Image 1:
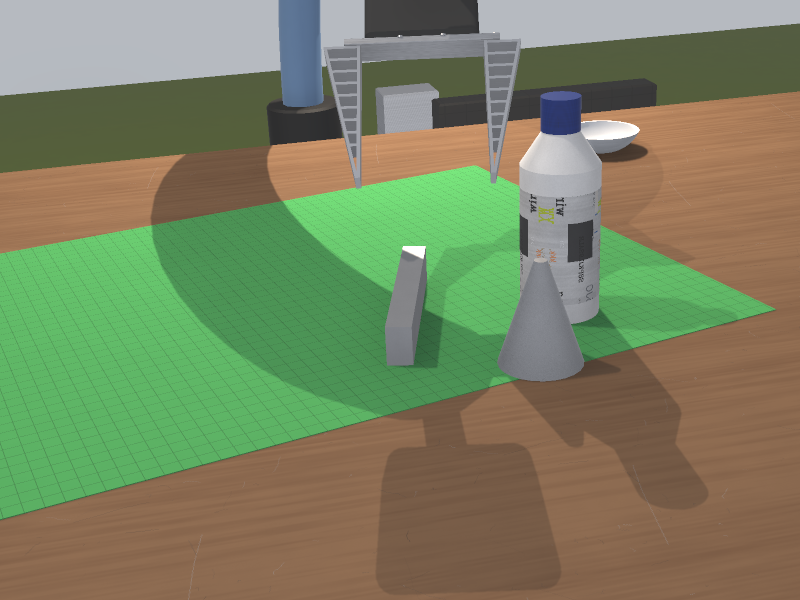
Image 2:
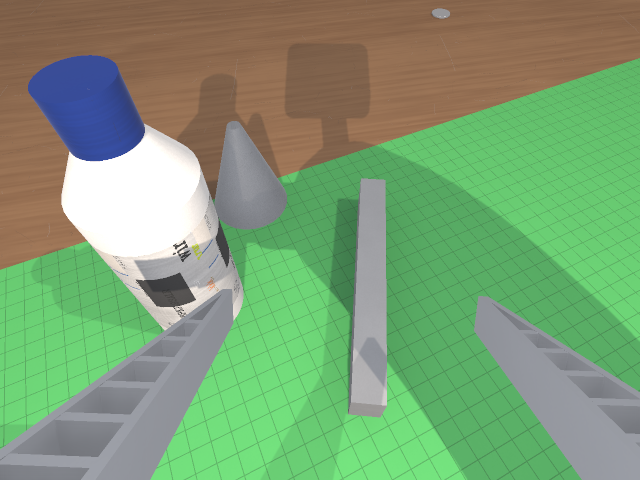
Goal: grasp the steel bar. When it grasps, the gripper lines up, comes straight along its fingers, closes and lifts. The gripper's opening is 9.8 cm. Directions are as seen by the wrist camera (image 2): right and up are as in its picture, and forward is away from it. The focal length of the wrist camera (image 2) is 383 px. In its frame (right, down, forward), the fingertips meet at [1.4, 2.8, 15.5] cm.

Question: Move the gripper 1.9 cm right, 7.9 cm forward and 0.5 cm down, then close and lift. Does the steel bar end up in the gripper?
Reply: Yes.
